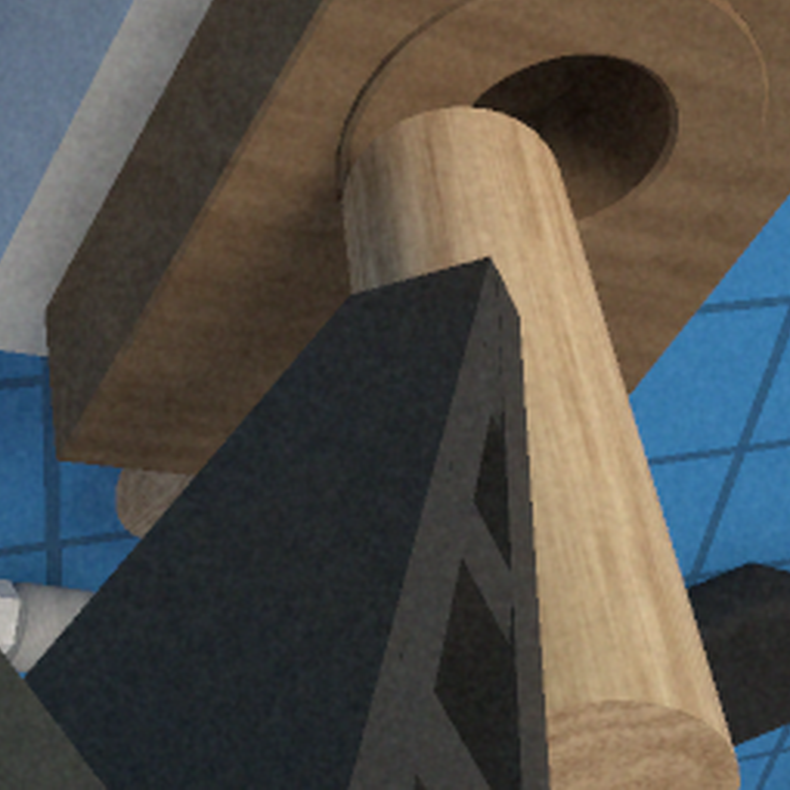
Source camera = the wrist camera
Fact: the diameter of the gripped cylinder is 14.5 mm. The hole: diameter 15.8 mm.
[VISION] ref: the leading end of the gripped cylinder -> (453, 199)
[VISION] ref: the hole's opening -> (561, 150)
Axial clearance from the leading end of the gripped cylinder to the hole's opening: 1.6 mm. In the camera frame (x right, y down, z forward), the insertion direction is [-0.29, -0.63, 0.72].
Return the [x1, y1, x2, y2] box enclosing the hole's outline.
[447, 59, 672, 233]

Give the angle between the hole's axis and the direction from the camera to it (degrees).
46.7 deg

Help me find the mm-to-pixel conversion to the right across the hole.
14.9

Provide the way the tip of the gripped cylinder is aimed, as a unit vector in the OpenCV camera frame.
[-0.19, -0.51, 0.84]

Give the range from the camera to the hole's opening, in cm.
11.3 cm

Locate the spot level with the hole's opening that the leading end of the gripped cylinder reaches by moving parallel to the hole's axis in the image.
(447, 183)

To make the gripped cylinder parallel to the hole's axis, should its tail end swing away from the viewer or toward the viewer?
Away

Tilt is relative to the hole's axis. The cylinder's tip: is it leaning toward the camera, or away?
away

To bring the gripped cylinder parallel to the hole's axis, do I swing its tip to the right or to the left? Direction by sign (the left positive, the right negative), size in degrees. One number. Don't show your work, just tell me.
3.6

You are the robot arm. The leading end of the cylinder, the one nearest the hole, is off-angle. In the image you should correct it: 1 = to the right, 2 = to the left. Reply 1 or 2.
2
